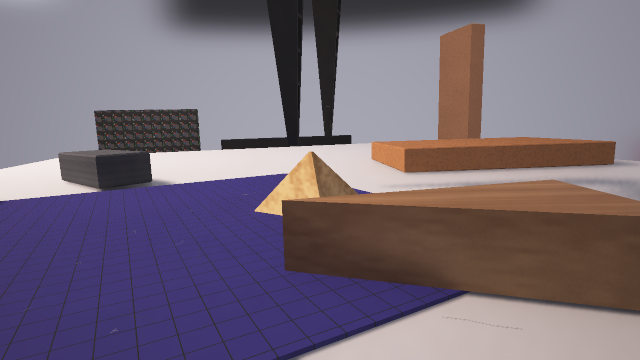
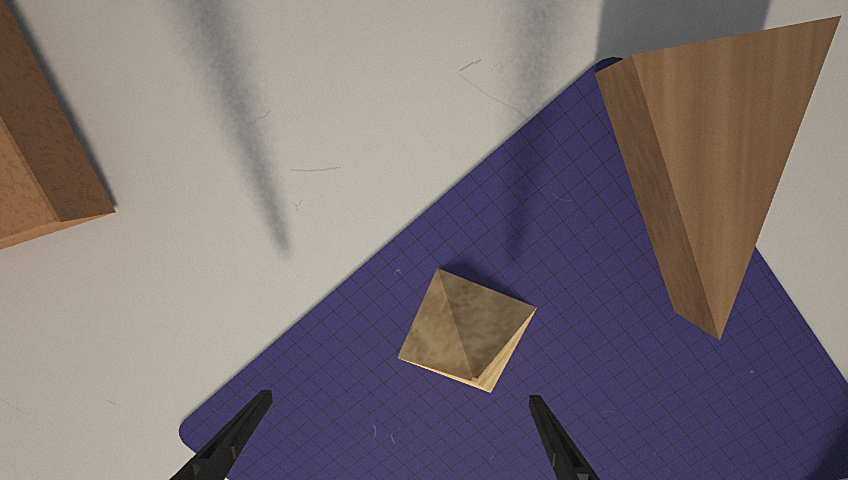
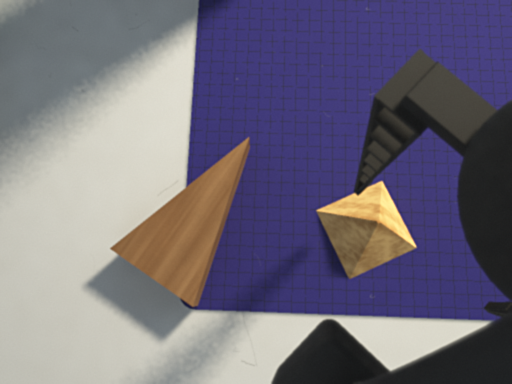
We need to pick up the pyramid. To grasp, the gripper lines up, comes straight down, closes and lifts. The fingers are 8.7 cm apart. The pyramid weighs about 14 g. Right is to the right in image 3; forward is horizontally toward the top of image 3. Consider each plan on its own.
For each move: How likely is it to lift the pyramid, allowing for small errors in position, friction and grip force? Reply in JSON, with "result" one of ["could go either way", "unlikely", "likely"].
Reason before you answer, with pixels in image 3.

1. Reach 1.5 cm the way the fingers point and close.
Open fingertips: [355, 198] and [473, 304]
Their height above the table: 2.1 cm
Way in: clear.
The fingers overlap it by 0.9 cm from their tips.
They meet a corner or a slope.
That's too steep for friction to hold.
Answer: {"result": "unlikely"}

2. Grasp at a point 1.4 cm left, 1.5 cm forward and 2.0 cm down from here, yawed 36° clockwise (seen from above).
Open fingertips: [369, 154] and [403, 299]
Their height above the table: 1.7 cm
Way in: clear.
The fingers overlap it by 0.9 cm from their tips.
They meet a corner or a slope.
That's too steep for friction to hold.
Answer: {"result": "unlikely"}
